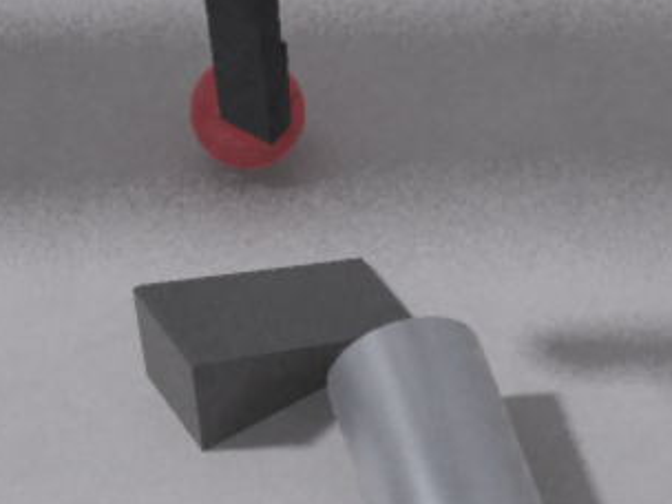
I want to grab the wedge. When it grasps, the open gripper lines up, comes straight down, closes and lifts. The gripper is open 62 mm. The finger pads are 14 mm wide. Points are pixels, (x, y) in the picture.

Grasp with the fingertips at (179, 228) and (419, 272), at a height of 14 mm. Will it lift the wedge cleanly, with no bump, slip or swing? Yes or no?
No
